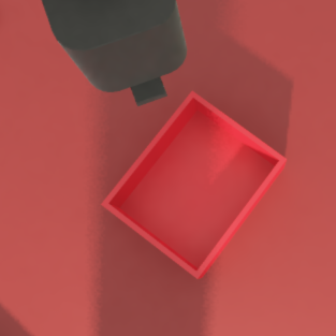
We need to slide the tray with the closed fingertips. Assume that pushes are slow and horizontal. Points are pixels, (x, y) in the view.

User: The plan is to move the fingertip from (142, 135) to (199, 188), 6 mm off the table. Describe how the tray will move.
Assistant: It slides along with almost no turn.
